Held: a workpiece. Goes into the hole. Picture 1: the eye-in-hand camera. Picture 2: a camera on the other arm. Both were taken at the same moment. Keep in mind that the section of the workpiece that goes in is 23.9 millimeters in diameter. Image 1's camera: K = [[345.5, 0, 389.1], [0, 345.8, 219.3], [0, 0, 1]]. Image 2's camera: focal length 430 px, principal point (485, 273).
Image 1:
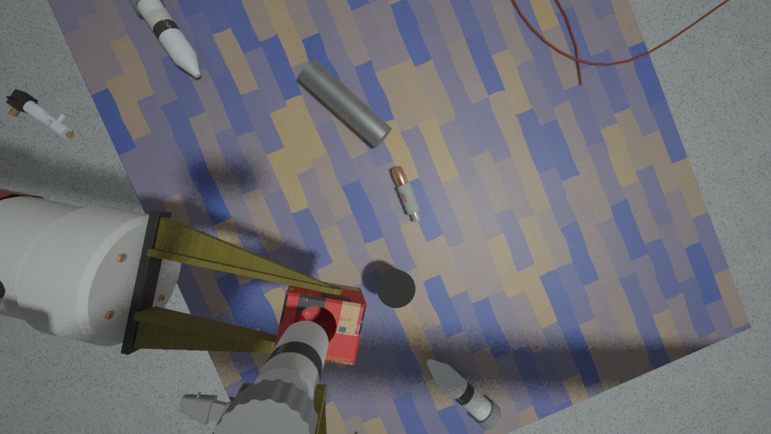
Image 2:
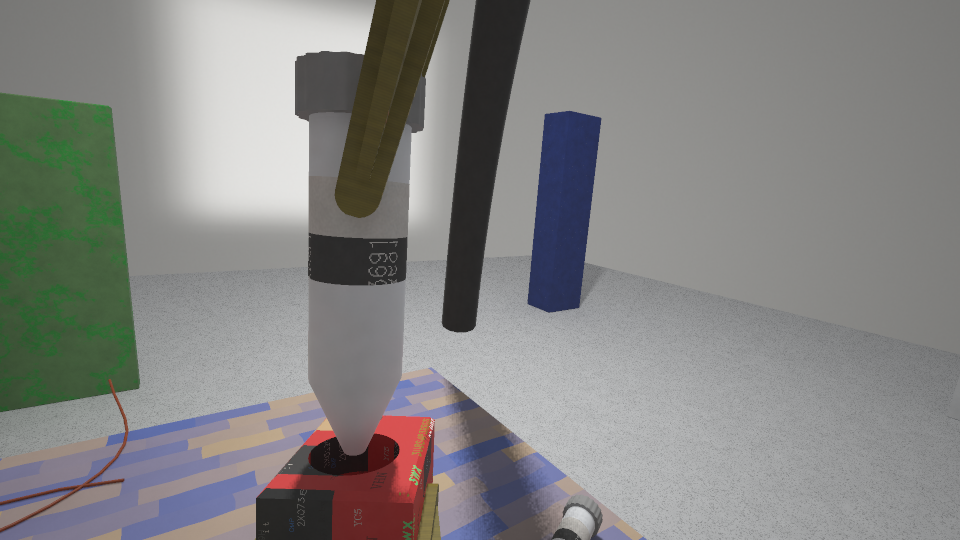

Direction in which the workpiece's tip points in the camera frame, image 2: [-0.07, 0.99, 0.16]
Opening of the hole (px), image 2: (355, 451)
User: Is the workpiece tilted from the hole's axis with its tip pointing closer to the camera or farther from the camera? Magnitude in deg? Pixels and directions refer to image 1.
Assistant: Closer, 1 degree
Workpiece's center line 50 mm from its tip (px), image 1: (293, 370)
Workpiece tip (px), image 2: (354, 449)
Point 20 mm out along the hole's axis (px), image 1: (313, 340)
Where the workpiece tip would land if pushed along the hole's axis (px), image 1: (311, 327)
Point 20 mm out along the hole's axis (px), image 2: (356, 382)
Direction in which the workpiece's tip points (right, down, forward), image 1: [-0.08, -0.05, 1.00]
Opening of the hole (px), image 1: (315, 327)
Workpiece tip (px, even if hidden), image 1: (311, 328)
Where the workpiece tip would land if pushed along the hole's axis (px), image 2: (354, 455)
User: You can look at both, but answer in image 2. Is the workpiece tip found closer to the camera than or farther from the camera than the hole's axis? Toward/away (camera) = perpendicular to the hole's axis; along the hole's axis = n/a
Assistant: Closer
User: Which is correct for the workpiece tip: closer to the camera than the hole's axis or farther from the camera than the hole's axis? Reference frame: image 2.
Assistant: Closer
